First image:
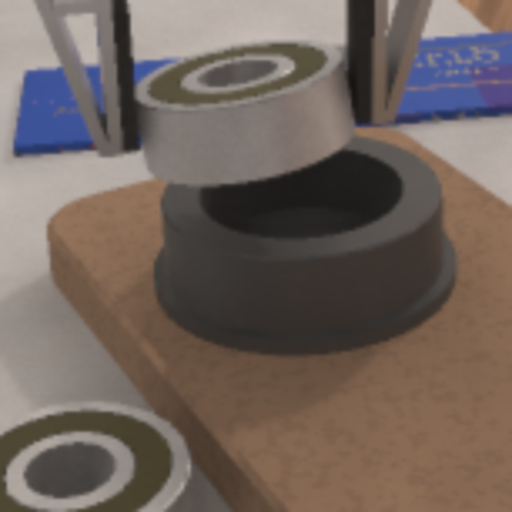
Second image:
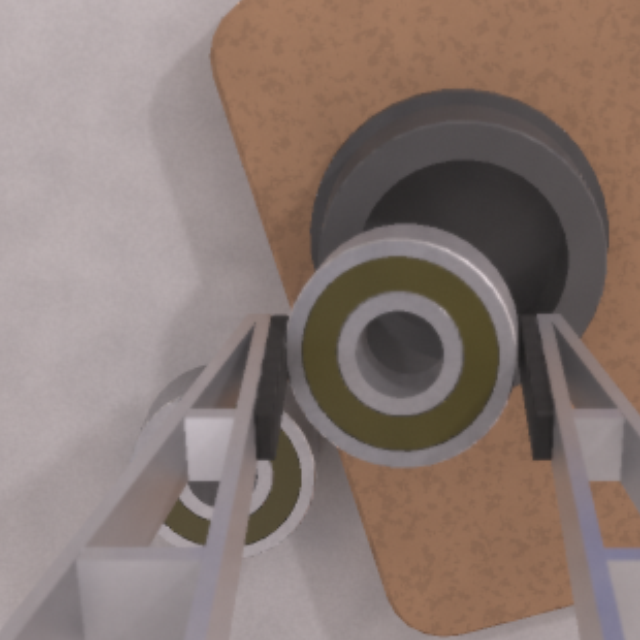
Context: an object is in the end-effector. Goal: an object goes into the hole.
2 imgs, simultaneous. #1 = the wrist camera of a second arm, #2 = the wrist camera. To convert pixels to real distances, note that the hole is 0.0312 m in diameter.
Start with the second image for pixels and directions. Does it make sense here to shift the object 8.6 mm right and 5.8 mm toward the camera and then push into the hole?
Not yet. Swing the object's rear end 5° right and 7° away from the camera, pivoting on its leading end. Then make that move, and guide it straight in.
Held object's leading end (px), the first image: [250, 143]
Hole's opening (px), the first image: [301, 190]
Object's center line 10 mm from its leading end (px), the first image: [238, 79]
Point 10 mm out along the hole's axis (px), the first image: [298, 130]
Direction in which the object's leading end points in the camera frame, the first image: [0.17, 0.96, 0.24]
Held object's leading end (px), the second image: [407, 332]
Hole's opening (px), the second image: [462, 262]
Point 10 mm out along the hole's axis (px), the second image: [466, 285]
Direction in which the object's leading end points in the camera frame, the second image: [0.11, -0.08, 0.99]
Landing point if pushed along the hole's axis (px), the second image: [407, 303]
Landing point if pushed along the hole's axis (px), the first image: [255, 215]
